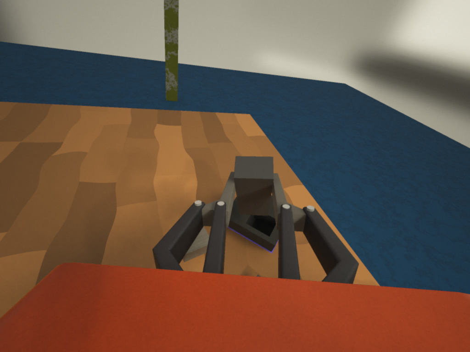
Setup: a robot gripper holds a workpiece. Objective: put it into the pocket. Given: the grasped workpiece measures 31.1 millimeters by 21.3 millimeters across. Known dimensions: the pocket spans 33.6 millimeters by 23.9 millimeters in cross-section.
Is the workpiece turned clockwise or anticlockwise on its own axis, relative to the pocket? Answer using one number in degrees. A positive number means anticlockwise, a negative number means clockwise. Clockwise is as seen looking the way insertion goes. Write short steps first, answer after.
Across its tip, its midline runs from [240, 205] to [268, 206]
Matched to the pocket, that would run from [242, 200] to [266, 212]
So it's rolled about 27° anticlockwise
So: +27

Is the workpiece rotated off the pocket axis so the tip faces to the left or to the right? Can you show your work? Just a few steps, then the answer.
Tip at [254, 206]
50 mm back along its center line: [253, 184]
If it were straight, that would be at [255, 188]
The difference has a component of 1.4 px to the left
At about 1.09 px/mm, that's 1.4 / 1.09 = 1.3 mm
Its rear end leans asin(1.3 / 50) = 1° that way, so its tip points to the right
So: Right

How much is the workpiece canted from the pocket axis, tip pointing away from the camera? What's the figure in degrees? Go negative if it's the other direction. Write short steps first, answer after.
Tip at [254, 206]
50 mm back along its center line: [253, 184]
If it were straight, that would be at [255, 188]
The difference has a component of 3.1 px further from the camera
At about 0.99 px/mm, that's 3.1 / 0.99 = 3.1 mm
Its rear end leans asin(3.1 / 50) = 4° that way, so its tip points nearer to the camera
So: -4

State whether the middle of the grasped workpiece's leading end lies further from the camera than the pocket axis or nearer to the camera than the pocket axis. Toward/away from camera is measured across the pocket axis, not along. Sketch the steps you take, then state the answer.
Tip at [254, 206], pocket at [261, 221]
Gap along the axis ≈ 40.2 mm
Pushed straight in, it lands at [253, 216]
Its miss has a component of 4.1 px further from the camera
Scale that way ≈ 0.76 px/mm
Offset = 4.1 / 0.76 = 5.4 mm
So: Further
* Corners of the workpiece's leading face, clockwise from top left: [240, 197], [268, 198], [268, 215], [239, 214]
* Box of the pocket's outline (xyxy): [245, 207, 278, 236]
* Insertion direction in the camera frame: [0.06, 0.46, 0.89]
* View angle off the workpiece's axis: 23 degrees
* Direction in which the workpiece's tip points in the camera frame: [0.08, 0.51, 0.85]
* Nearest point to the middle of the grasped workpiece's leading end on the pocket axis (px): [263, 212]
